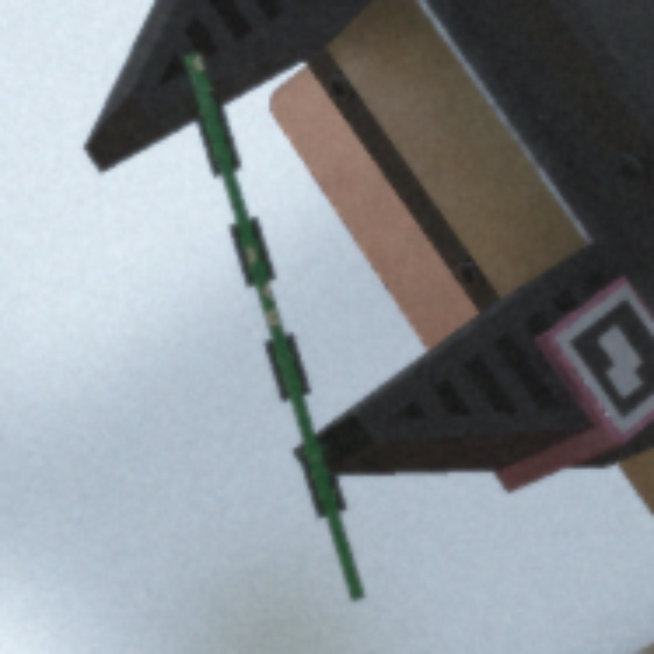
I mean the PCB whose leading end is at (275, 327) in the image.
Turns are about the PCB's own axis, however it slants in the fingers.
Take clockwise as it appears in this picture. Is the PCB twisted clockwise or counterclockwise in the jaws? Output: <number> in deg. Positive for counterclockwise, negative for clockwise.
-18
